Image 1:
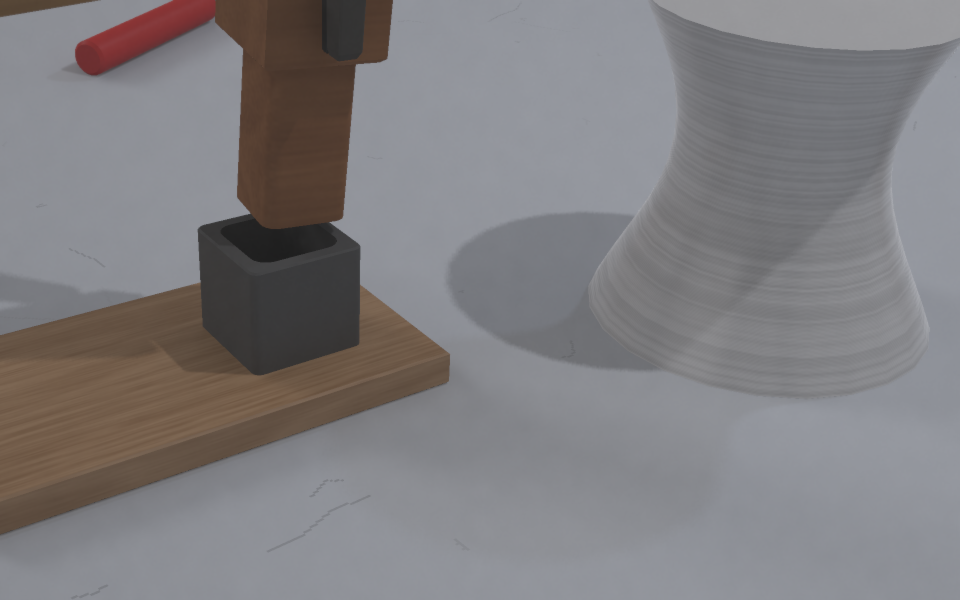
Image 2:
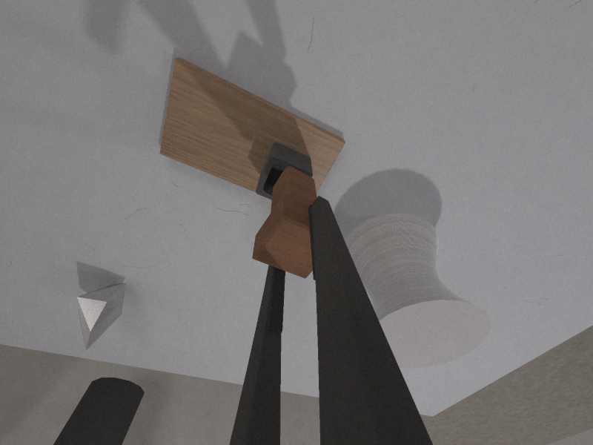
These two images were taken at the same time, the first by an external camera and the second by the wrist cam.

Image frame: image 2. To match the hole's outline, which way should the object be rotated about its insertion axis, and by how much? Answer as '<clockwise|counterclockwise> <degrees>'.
counterclockwise 6.1

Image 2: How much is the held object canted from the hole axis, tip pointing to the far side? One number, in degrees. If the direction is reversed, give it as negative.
-3.8

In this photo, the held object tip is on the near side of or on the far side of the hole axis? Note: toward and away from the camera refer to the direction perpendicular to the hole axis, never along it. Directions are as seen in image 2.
Near side

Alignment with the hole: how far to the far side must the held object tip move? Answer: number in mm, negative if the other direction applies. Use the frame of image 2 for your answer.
1.5

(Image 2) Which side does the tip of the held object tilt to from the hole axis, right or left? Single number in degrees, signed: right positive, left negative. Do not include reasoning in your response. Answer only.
-1.8

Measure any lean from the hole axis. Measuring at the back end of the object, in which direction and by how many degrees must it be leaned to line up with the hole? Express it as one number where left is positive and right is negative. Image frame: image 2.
+1.8°
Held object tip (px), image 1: (289, 205)
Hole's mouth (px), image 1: (278, 235)
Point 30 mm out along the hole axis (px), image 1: (275, 94)
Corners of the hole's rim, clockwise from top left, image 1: (214, 228), (296, 208), (343, 243), (258, 265)
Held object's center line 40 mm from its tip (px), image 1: (301, 14)
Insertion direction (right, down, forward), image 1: [-0.05, 0.88, 0.48]
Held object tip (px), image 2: (293, 185)
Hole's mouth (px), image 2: (283, 183)
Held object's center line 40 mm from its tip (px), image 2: (295, 235)
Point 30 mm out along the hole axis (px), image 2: (280, 213)
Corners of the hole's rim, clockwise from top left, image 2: (274, 161), (306, 176), (292, 203), (261, 191)
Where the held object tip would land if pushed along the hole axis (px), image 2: (293, 181)
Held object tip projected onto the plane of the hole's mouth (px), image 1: (290, 224)
